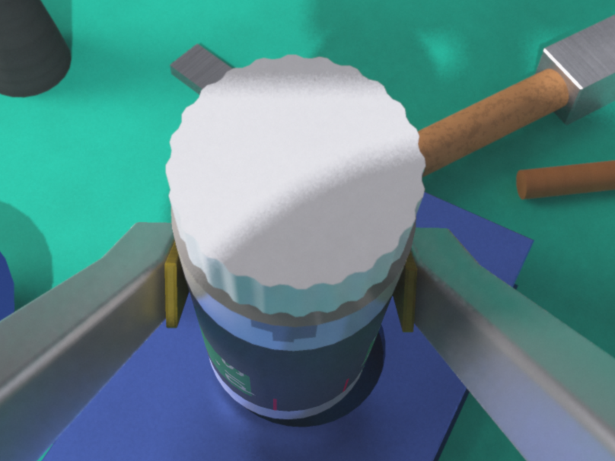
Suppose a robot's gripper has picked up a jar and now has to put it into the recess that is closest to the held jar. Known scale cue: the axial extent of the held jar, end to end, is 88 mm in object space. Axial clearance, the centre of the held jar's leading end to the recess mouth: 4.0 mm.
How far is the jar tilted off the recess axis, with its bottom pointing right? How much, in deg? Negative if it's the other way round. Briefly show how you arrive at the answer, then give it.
Bottom at (288, 340)
50 mm back along its center line: (291, 264)
If it were straight, that would be at (288, 223)
The difference has a component of 3.9 px right
At about 5.87 px/mm, that's 3.9 / 5.87 = 0.7 mm
Its tail end leans asin(0.7 / 50) = 1° that way, so its bottom points left
Final answer: -1
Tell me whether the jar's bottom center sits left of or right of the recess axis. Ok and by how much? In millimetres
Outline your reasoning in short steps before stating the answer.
Bottom at (288, 340), recess at (300, 344)
Gap along the axis ≈ 4.0 mm
Pushed straight in, it lands at (287, 347)
Its miss has a component of 12.7 px left
Scale that way ≈ 4.46 px/mm
Offset = 12.7 / 4.46 = 2.8 mm
Final answer: left, 2.8 mm
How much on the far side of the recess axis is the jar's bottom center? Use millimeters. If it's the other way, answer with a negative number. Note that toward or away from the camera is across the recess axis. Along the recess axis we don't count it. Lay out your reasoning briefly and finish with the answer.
Bottom at (288, 340), recess at (300, 344)
Gap along the axis ≈ 4.0 mm
Pushed straight in, it lands at (287, 347)
Its miss has a component of 3.6 px towards the camera
Scale that way ≈ 4.15 px/mm
Offset = 3.6 / 4.15 = 0.9 mm
Final answer: -0.9
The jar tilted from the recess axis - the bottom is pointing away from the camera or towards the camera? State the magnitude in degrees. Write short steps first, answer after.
If it were straight, the jar would be seen about 23° from end-on
It's seen about 15° from end-on
Its tail end leans 23 - 15 = 8° towards the camera, so its bottom points away from the camera
Final answer: away, 8 degrees
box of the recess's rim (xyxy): [216, 269, 385, 426]
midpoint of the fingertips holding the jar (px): (291, 254)
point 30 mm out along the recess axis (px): (303, 283)
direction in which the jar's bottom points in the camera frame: [-0.03, 0.39, 0.92]
